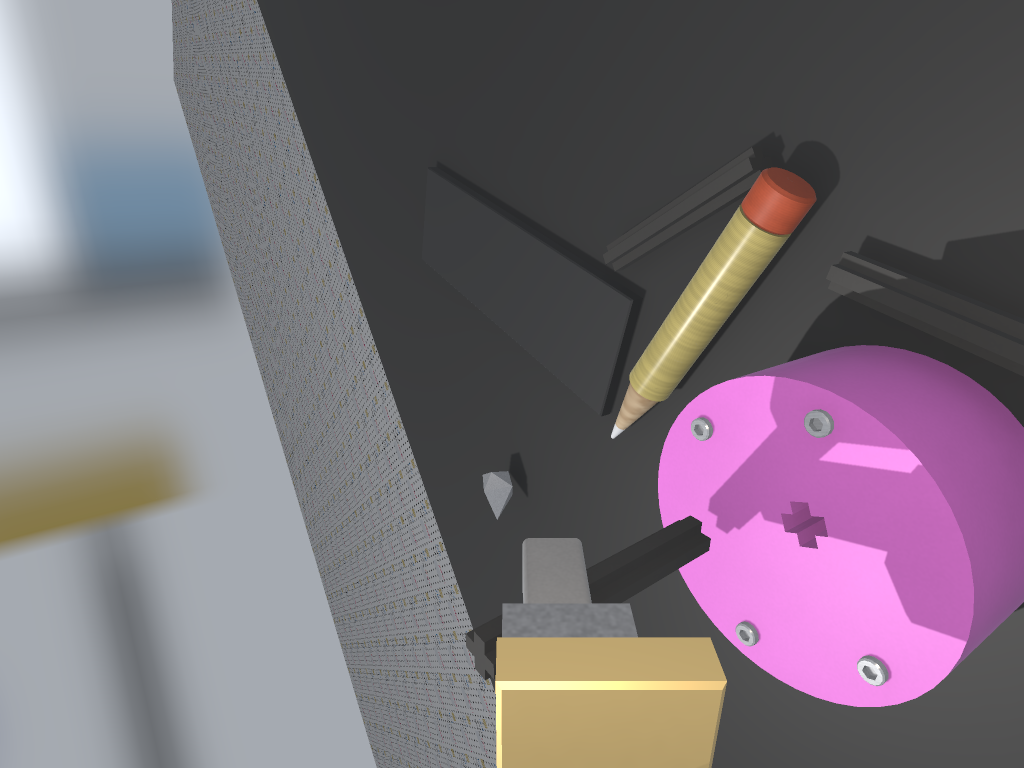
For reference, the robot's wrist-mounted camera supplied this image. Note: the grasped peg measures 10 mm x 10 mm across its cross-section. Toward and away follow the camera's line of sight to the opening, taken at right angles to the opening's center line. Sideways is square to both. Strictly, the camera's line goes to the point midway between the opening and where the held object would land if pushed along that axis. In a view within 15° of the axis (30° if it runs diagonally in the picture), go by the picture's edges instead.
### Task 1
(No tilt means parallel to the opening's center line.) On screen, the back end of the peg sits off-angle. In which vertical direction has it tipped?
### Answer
Down
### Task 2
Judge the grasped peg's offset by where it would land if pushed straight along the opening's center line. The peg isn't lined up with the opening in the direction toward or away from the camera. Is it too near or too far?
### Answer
Too far
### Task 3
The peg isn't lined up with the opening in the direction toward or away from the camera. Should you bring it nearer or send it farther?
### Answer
Nearer
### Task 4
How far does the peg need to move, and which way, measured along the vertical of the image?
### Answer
9.4 mm toward the bottom
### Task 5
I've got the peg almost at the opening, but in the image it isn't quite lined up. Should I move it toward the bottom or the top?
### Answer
bottom
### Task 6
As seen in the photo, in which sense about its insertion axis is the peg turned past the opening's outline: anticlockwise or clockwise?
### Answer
clockwise
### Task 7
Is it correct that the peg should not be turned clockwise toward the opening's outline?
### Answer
Yes
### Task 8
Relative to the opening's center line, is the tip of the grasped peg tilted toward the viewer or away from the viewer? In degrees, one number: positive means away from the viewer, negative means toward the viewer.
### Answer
0.9
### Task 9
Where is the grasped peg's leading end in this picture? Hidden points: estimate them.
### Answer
(694, 534)
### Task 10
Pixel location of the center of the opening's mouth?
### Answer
(803, 524)
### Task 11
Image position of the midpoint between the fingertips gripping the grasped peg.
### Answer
(550, 598)
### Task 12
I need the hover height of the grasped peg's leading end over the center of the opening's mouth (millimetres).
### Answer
8.5 mm
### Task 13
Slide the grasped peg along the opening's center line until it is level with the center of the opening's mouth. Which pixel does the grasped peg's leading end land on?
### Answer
(715, 524)
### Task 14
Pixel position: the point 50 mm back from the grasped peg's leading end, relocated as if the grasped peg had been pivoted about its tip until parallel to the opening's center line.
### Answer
(538, 610)
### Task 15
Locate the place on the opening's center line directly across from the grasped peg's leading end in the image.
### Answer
(781, 536)
